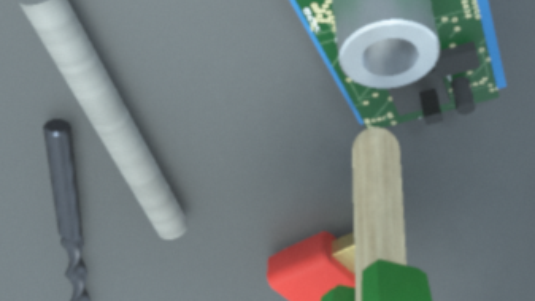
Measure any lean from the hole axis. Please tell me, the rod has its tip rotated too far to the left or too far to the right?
Too far to the right.
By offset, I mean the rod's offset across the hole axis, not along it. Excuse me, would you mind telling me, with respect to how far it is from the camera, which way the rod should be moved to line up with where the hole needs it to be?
Nearer the camera
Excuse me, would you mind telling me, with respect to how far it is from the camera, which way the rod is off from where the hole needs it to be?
Too far from the camera
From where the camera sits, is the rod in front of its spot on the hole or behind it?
behind
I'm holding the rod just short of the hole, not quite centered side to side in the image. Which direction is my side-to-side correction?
Rightward.
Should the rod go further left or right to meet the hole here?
right
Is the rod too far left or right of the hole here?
left
